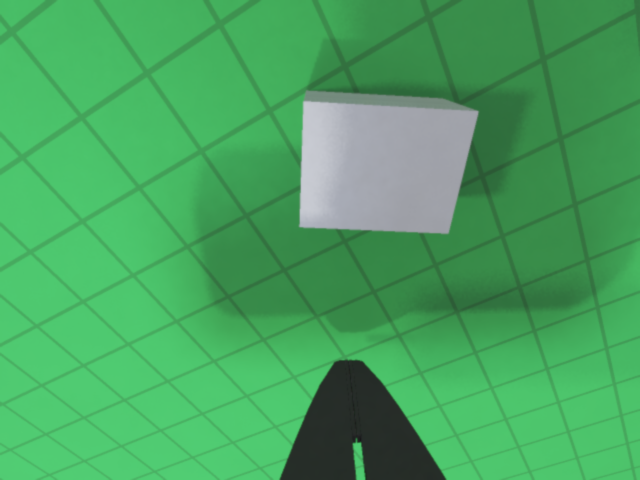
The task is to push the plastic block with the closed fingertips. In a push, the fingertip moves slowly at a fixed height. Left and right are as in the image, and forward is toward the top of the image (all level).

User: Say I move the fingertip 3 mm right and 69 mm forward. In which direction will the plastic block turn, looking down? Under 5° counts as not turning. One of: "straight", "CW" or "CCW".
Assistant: straight

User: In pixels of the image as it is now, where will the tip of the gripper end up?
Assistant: (368, 191)
